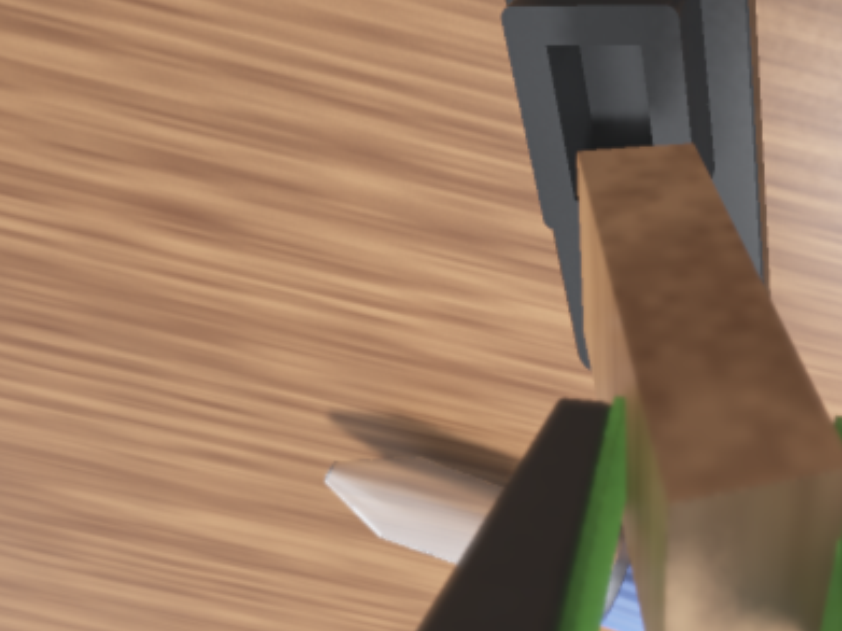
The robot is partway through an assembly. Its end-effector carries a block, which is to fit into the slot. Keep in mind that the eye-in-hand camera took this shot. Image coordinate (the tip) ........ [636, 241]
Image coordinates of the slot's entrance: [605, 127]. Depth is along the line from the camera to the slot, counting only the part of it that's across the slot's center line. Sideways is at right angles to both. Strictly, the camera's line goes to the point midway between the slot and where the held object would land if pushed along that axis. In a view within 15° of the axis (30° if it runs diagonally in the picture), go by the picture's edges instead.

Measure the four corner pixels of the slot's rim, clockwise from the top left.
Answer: [546, 45], [640, 45], [660, 201], [574, 200]
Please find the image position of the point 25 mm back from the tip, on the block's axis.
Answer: [678, 373]
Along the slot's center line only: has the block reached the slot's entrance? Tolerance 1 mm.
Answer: No
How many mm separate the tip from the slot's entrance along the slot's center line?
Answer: 31 mm
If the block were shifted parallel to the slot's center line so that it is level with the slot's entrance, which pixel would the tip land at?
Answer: [679, 128]
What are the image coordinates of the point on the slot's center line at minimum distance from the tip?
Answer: [546, 238]
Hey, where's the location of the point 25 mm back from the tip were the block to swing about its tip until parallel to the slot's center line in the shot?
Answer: [583, 381]
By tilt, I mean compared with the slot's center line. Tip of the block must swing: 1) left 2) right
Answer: 2
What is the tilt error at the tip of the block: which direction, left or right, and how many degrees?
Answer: Left, 20°
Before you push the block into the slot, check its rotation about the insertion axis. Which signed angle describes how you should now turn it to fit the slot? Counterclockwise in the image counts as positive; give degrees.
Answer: +7°
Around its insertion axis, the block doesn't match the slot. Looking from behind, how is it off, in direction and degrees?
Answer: Clockwise by 7°
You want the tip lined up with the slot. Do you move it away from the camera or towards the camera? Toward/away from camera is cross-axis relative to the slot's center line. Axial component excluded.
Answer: Away
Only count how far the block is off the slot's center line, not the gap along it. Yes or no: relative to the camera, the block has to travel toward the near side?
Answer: No
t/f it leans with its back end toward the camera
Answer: true
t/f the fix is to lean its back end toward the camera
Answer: false
